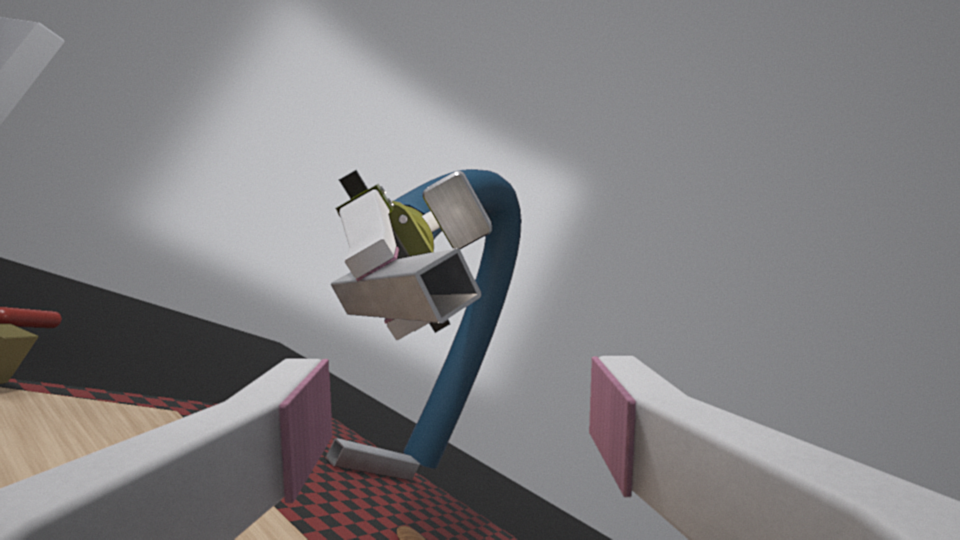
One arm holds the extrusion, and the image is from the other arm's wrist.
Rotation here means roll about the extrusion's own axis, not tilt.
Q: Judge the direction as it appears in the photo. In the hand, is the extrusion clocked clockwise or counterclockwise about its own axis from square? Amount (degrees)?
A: 5.1° clockwise
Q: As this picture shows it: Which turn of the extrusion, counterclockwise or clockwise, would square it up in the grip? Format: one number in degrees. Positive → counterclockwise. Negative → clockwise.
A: 5.1
